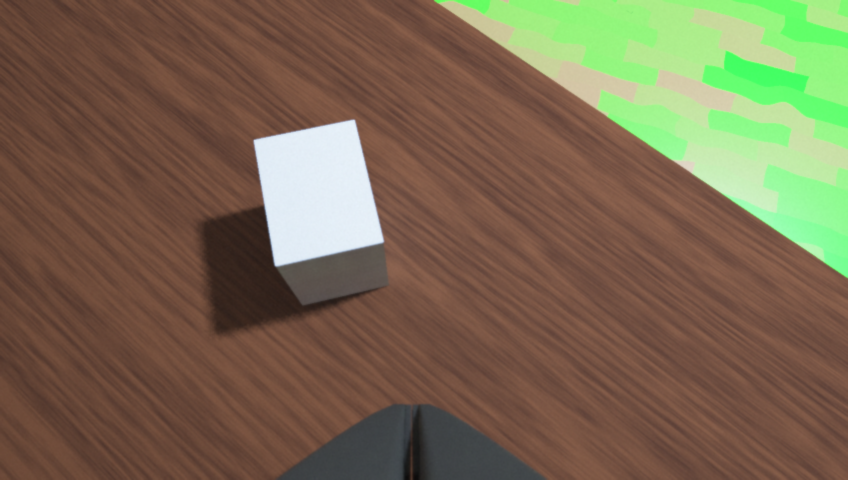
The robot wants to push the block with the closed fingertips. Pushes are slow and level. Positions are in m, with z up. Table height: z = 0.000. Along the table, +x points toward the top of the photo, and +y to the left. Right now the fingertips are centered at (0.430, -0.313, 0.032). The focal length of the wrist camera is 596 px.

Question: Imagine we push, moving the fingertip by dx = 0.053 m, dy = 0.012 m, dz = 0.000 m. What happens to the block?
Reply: It slides, and turns counterclockwise by about 15° (seen from above).
